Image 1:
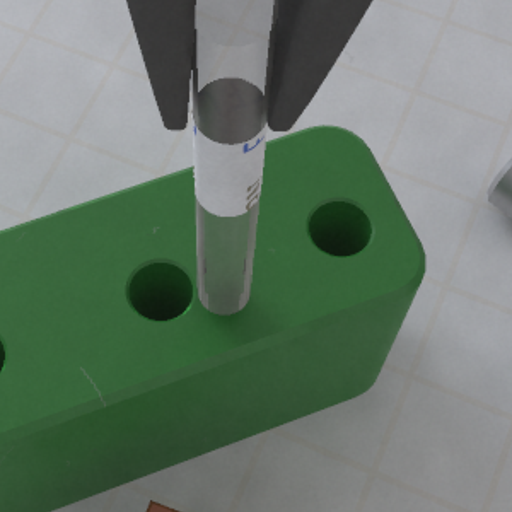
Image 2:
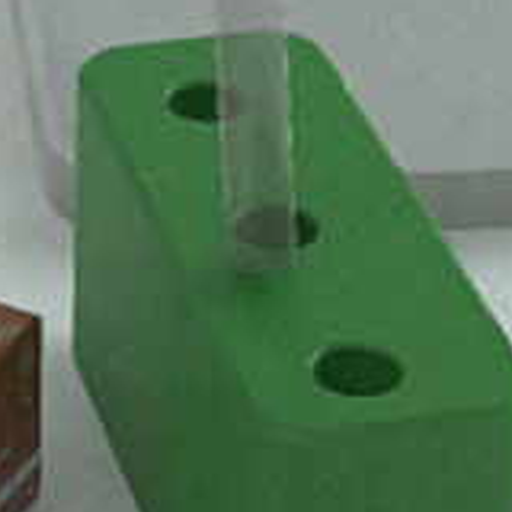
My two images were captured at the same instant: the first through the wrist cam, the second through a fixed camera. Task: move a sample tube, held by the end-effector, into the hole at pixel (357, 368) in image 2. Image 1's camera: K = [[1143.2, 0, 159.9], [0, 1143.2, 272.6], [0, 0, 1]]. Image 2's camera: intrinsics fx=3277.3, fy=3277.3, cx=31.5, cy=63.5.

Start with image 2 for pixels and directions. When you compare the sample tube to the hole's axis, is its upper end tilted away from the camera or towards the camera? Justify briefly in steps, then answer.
If it were straight, the sample tube would be seen about 57° from end-on
It's seen about 59° from end-on
Its upper end leans 59 - 57 = 2° away from the camera, so its bottom points towards the camera
So: Away
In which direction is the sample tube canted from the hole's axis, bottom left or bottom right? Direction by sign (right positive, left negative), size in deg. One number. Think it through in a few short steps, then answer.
Bottom at [262, 257]
30 mm back along its center line: [250, 38]
If it were straight, that would be at [273, 43]
The difference has a component of 22.6 px left
At about 8.52 px/mm, that's 22.6 / 8.52 = 2.7 mm
Its upper end leans asin(2.7 / 30) = 5° that way, so its bottom points right
So: 5
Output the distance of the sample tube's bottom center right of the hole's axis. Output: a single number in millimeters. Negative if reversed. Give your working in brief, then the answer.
Bottom at [262, 257], hole at [357, 368]
Gap along the axis ≈ 1.6 mm
Pushed straight in, it lands at [261, 268]
Its miss has a component of 101.4 px left
Scale that way ≈ 8.41 px/mm
Offset = 101.4 / 8.41 = 12.1 mm
So: -12.1
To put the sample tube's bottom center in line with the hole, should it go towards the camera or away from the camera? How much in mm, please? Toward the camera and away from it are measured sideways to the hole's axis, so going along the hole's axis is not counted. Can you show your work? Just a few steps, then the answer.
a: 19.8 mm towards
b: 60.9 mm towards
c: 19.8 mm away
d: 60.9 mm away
Image 2: bottom at [262, 257], hole at [357, 368]
Image 1: bottom at [223, 292], hole at [340, 227]
Let g be the gap along the axis, d the offset away from image 2's camera, and s the offset to the right in image 2
s ≈ -12.1 mm
In image 2 it looks 12.5 mm out along the axis: 0.82 g + 0.57 d + 0.01 s = 12.5
In image 1 it looks -14.8 mm across the axis (right is positive): -0.95 d - 0.33 s = -14.8
Solving: g = 1.6 mm, d = 19.8 mm
So: a
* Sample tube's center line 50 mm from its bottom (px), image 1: [229, 147]
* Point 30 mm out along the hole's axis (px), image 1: [369, 126]
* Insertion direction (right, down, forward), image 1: [0.01, 0.44, 0.90]
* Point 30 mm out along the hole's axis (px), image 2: [372, 149]
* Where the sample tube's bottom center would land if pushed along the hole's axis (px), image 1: [223, 296]
